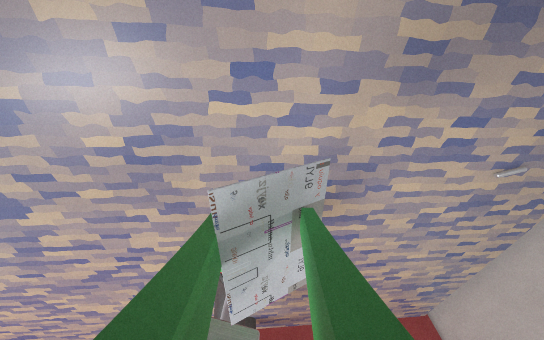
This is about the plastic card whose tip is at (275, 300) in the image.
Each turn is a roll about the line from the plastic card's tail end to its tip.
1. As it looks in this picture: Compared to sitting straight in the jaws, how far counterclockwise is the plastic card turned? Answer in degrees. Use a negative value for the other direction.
28
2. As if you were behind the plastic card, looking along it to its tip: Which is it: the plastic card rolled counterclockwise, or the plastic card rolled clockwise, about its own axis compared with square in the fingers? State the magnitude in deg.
Counterclockwise, 28°
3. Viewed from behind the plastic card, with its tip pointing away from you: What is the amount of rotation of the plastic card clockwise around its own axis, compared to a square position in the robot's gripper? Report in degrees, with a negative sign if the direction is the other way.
-28
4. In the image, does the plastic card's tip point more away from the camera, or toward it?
Away
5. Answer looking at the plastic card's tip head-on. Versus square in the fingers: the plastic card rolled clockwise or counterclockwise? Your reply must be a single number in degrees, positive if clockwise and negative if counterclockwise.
28
